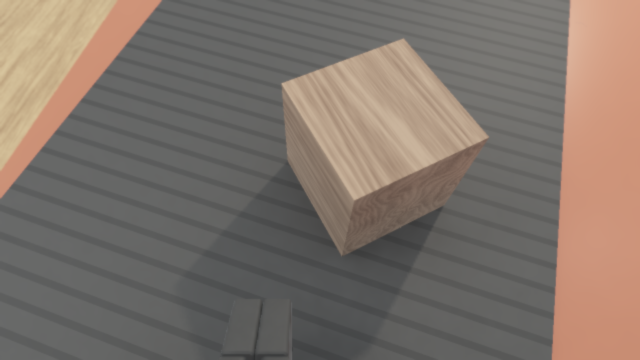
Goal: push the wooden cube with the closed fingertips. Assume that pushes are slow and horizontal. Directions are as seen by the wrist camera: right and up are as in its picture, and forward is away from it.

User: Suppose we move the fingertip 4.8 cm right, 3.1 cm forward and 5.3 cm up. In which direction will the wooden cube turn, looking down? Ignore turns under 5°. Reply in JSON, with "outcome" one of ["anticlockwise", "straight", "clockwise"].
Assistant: {"outcome": "anticlockwise"}

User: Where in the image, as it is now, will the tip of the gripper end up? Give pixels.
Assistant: (389, 174)

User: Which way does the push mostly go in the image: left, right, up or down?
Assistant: up

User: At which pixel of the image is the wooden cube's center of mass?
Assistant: (371, 151)

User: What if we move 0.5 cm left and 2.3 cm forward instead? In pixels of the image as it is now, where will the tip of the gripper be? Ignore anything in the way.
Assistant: (259, 305)
